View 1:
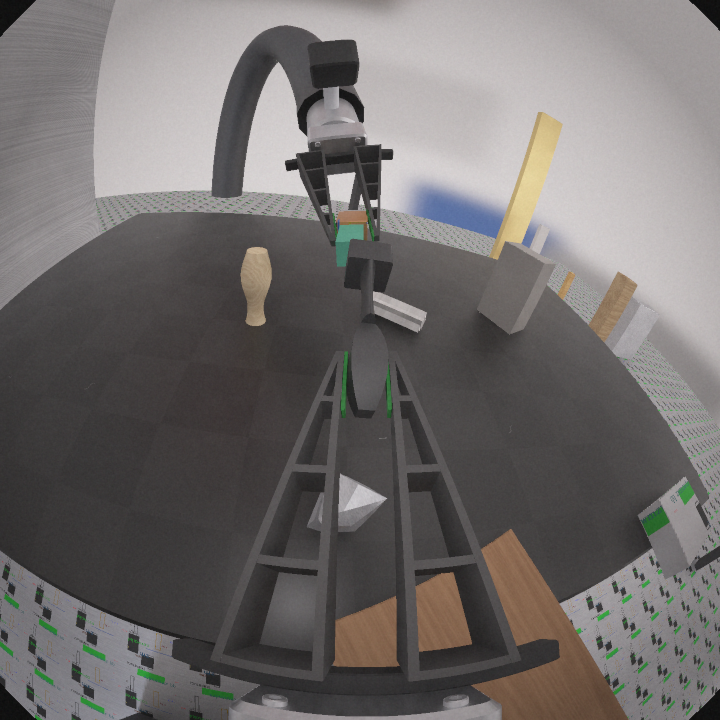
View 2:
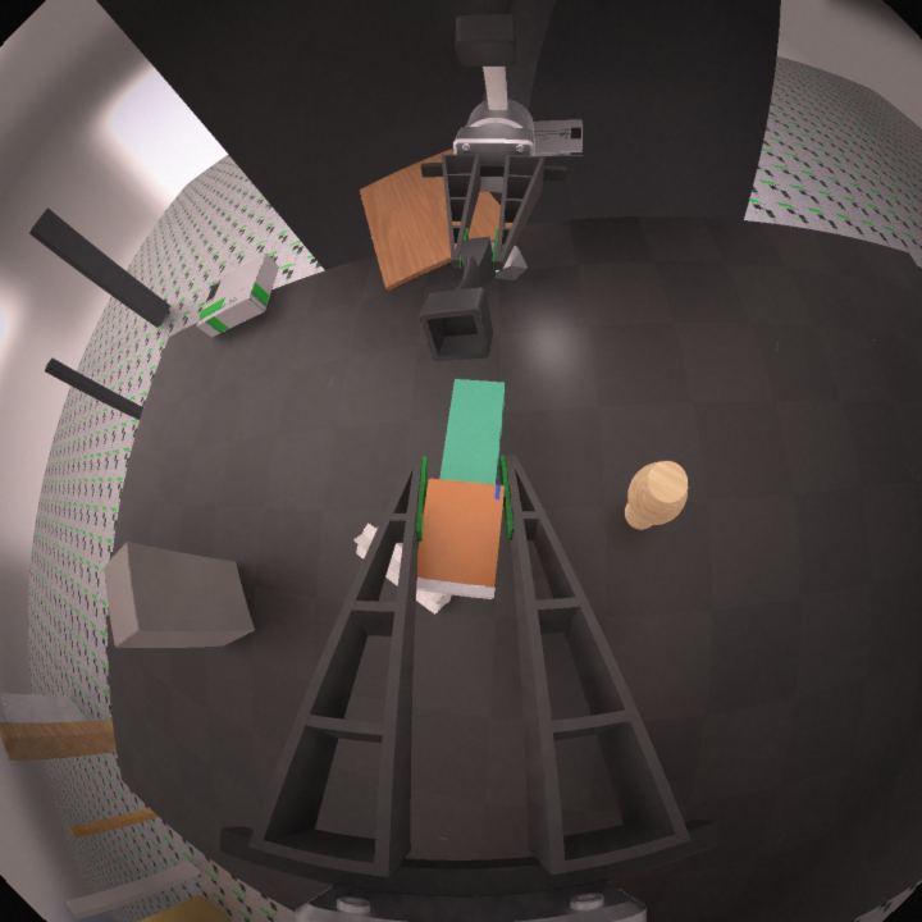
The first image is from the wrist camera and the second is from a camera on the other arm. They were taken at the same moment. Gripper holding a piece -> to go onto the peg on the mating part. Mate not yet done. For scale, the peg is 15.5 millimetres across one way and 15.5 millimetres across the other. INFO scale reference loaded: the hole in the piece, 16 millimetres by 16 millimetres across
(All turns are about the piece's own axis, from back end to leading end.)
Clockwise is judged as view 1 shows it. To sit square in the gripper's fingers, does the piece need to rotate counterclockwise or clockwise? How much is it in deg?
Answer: Counterclockwise, 10°

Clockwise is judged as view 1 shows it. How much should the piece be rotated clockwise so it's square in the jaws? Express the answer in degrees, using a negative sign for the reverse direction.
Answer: -10
